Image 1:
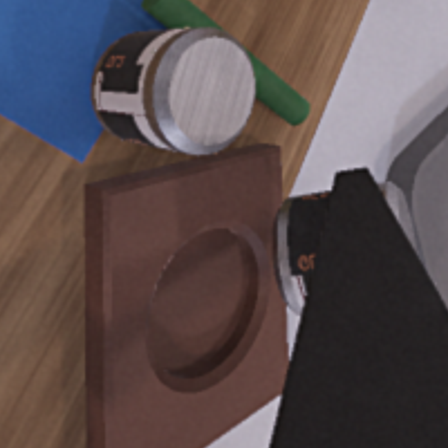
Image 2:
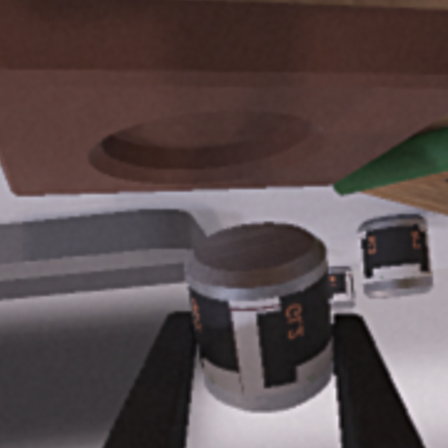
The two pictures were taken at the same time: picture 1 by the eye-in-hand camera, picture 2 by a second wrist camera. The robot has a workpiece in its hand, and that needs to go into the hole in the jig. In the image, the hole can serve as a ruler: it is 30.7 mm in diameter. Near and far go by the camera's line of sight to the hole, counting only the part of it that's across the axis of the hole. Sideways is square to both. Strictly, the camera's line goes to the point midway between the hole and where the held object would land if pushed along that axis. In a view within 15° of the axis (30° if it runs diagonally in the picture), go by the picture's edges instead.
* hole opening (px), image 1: (214, 303)
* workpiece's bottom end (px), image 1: (287, 255)
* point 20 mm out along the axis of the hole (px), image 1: (276, 332)
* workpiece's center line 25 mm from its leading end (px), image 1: (396, 240)
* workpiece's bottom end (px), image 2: (253, 244)
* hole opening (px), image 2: (207, 154)
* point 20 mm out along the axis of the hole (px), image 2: (219, 289)
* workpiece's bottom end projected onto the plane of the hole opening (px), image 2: (247, 174)
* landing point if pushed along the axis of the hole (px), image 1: (252, 243)
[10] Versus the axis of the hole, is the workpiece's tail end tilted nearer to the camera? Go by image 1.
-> no
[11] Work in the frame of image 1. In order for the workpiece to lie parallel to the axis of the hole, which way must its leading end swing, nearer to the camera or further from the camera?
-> further
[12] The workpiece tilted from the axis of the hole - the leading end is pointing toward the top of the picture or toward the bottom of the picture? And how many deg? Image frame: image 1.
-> down, 24°
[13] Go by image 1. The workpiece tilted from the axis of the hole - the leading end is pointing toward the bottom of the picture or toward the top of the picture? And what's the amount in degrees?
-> down, 24°
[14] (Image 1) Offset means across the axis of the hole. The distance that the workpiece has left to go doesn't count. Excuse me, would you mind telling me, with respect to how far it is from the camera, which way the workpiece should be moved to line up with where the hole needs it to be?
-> Nearer the camera
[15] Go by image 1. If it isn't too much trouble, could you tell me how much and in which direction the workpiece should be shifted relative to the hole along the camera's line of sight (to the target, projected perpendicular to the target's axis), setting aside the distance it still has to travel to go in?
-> 4.9 mm toward the camera
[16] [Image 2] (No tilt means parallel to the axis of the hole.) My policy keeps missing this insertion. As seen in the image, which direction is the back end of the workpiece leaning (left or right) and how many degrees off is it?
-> Right, 2 degrees
